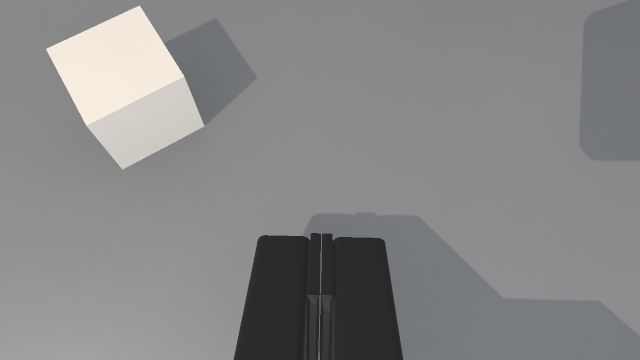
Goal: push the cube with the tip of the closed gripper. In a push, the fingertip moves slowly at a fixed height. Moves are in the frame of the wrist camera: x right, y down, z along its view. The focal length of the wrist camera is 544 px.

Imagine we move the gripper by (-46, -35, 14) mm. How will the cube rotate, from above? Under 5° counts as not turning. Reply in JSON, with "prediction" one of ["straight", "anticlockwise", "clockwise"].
{"prediction": "clockwise"}

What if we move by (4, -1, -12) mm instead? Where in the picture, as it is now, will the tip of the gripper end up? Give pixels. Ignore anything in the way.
(343, 274)
